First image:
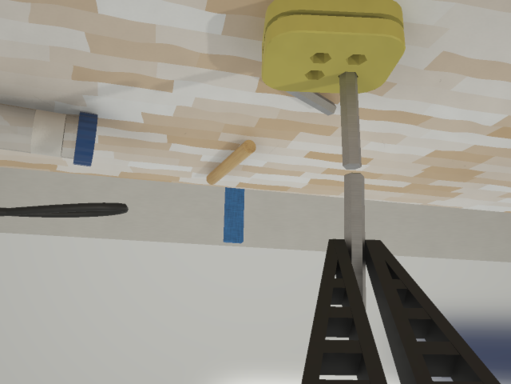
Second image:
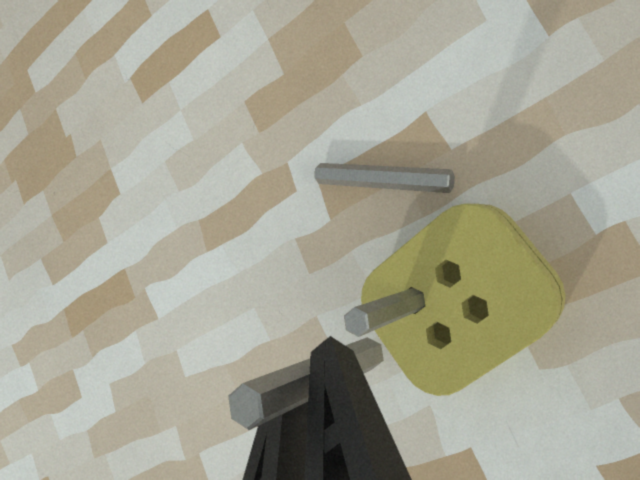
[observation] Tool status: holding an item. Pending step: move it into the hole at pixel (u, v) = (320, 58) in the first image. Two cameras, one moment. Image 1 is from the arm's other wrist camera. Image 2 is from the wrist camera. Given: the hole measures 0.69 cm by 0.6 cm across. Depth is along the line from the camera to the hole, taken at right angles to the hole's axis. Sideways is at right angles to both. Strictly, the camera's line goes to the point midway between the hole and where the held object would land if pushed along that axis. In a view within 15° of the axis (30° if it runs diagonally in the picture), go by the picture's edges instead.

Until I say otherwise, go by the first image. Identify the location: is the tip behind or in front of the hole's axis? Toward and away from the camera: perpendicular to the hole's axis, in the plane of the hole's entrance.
behind
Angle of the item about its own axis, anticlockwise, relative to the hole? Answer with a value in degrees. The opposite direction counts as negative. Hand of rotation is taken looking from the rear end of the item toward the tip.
2
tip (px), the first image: (354, 174)
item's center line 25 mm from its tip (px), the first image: (354, 259)
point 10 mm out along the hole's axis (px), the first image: (321, 87)
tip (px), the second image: (370, 353)
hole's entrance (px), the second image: (474, 309)
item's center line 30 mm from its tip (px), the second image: (282, 390)
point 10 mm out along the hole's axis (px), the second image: (462, 316)
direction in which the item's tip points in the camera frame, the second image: [0.49, -0.01, 0.87]
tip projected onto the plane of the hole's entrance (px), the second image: (434, 320)
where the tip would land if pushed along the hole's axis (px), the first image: (349, 65)
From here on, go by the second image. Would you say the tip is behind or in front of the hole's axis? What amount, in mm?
behind, 10.2 mm
